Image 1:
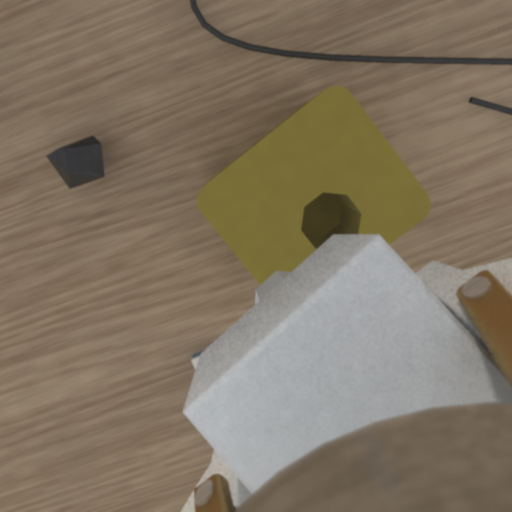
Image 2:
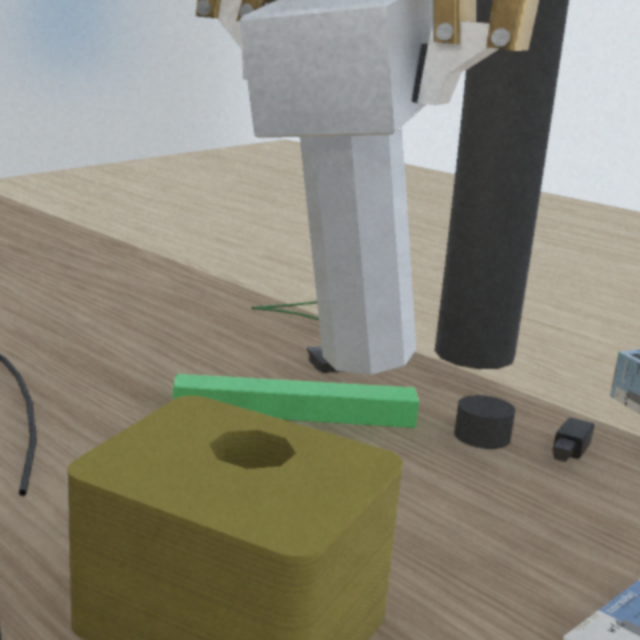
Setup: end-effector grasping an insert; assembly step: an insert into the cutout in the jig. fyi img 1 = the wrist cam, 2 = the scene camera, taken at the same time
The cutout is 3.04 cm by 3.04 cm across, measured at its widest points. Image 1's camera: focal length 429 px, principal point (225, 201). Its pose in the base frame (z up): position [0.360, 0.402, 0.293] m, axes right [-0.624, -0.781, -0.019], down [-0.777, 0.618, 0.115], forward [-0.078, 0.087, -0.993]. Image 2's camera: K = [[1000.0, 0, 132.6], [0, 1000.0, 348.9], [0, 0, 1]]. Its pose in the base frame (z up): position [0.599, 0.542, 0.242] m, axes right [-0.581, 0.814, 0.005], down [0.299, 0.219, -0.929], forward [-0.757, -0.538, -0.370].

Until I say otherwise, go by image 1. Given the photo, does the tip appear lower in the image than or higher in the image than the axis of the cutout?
lower

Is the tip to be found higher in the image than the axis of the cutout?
no

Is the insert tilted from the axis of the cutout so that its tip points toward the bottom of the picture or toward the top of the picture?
down

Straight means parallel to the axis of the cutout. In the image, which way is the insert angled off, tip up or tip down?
Tip down

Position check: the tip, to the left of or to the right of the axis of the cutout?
left

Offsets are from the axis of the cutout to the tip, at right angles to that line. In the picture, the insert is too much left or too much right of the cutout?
Too much left

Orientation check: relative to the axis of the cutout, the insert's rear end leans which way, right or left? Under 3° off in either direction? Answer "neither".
neither
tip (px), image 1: (288, 305)
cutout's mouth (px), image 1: (331, 221)
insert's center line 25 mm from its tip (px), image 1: (296, 316)
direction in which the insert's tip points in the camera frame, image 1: [0.03, 0.08, 1.00]
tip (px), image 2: (369, 353)
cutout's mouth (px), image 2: (252, 448)
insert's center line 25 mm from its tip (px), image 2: (363, 285)
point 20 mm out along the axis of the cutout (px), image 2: (254, 400)
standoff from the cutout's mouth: 46.5 mm
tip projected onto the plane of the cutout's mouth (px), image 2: (356, 473)
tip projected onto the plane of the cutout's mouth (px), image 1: (277, 274)
